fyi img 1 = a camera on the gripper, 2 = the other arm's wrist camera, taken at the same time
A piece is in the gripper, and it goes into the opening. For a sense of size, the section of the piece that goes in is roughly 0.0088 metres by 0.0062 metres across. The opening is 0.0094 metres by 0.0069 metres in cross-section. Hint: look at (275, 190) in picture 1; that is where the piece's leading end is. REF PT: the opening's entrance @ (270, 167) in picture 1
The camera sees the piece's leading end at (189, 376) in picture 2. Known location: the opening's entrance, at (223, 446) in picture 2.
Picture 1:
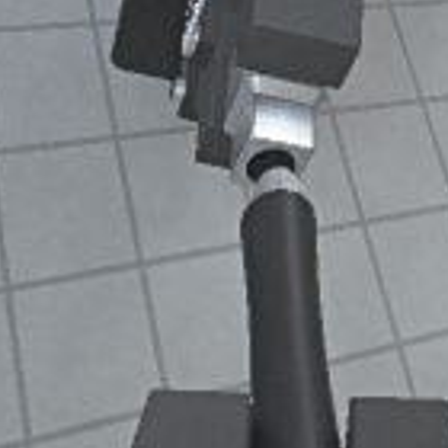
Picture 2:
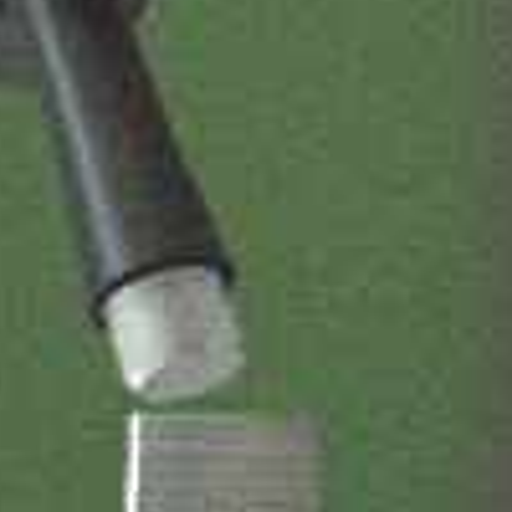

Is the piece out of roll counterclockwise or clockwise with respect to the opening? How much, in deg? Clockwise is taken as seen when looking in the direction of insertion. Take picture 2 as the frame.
Counterclockwise, 1 degree
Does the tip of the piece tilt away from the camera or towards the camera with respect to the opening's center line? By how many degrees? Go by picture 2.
0 degrees
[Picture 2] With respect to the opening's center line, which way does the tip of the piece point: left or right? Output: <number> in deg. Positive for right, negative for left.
19
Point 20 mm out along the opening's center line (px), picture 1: (263, 301)
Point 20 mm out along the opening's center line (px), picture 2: (226, 195)
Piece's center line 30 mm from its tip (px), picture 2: (84, 56)
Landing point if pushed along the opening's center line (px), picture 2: (187, 447)
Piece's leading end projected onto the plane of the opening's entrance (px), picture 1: (277, 158)
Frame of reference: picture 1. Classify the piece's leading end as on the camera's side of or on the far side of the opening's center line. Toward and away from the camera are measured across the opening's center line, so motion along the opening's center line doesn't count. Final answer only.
Camera's side
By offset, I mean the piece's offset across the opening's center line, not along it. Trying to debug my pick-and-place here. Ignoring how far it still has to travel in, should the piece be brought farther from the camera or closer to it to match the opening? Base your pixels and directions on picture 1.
Farther
